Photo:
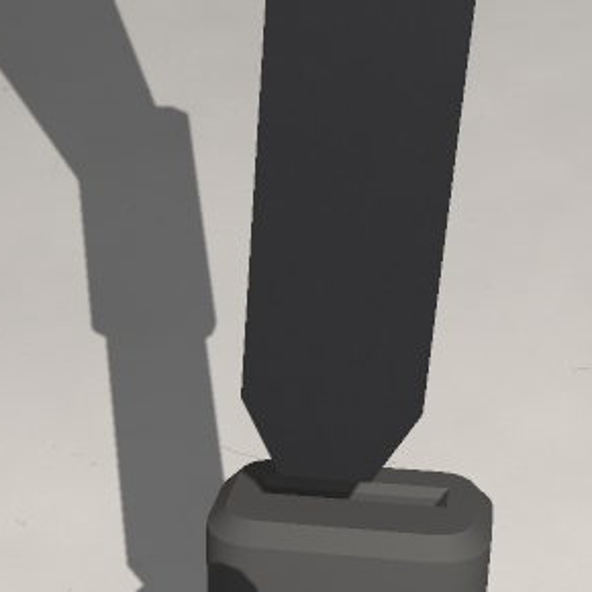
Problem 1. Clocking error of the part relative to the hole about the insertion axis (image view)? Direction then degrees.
CCW 5 deg
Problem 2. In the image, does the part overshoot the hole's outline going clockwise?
No.
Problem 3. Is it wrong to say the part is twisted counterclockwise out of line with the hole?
No
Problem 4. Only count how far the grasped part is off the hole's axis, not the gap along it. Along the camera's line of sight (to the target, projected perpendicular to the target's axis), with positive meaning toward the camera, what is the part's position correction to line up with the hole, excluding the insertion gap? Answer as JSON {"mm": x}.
{"mm": -7.3}
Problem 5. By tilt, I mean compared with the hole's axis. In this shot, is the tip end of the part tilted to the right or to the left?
It's tilted to the left.
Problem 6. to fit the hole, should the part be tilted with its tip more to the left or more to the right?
right
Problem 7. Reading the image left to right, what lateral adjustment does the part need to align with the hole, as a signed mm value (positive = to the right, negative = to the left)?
+2.7 mm
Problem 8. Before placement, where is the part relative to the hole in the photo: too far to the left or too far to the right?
It's too far to the left.
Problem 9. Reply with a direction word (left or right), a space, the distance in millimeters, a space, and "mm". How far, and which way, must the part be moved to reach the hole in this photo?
right 2.7 mm
